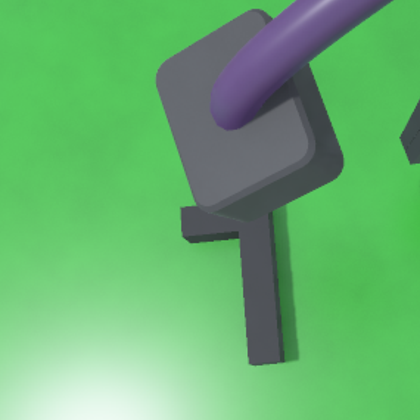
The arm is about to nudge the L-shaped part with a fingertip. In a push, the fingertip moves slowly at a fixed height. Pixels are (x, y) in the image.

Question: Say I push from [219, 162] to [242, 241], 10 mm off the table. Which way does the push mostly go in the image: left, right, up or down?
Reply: down

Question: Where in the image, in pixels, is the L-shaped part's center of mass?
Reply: [248, 267]

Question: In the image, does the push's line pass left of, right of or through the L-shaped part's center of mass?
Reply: Through it

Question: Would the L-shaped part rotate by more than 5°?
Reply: No
